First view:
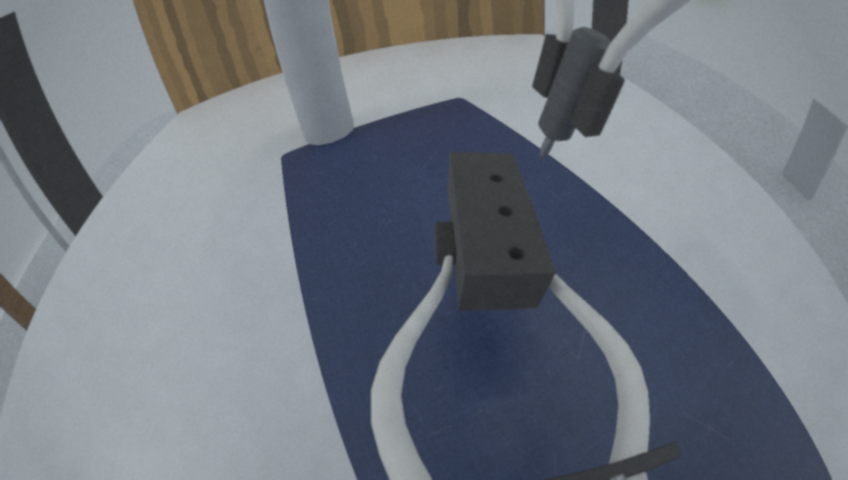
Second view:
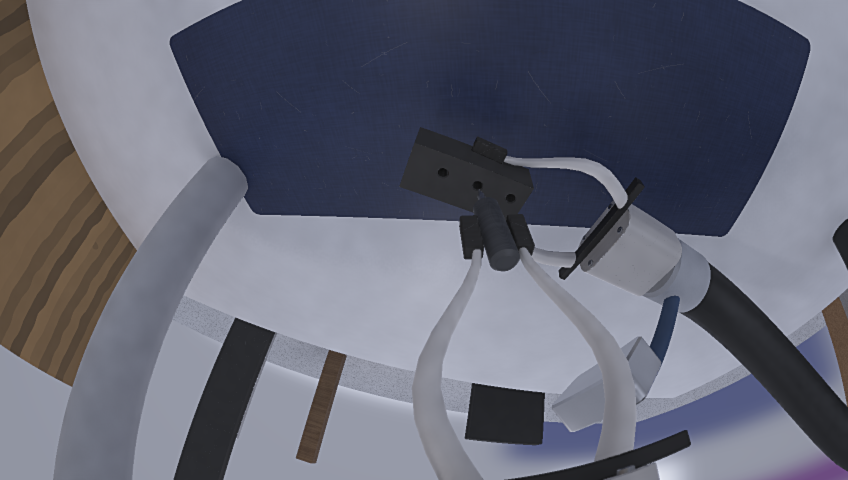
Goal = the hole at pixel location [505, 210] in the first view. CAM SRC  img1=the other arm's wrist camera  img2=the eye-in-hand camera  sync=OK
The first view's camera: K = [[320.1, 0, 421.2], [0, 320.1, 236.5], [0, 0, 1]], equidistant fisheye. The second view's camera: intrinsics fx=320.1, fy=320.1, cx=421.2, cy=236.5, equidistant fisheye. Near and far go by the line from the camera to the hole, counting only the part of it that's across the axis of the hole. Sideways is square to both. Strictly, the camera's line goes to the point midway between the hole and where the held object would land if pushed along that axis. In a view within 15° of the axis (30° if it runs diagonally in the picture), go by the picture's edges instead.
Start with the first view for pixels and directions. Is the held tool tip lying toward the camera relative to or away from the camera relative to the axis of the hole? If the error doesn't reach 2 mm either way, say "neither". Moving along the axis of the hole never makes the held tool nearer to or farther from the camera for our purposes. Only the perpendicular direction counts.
Away
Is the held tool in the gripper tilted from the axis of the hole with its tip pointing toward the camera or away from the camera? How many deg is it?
9° away
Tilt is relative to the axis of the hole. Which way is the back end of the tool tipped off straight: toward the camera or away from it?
The back end is tipped toward the camera.
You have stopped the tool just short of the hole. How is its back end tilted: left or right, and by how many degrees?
Right, 8°
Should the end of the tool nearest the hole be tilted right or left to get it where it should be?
right
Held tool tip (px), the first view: (540, 160)
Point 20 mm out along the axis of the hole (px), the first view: (515, 168)
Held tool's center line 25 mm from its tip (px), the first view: (564, 107)
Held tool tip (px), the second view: (478, 189)
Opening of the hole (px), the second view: (477, 185)
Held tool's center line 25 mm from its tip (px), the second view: (490, 220)
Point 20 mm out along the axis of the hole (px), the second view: (477, 206)
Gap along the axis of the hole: 21.4 mm
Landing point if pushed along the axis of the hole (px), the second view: (478, 169)
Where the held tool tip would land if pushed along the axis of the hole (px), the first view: (528, 204)
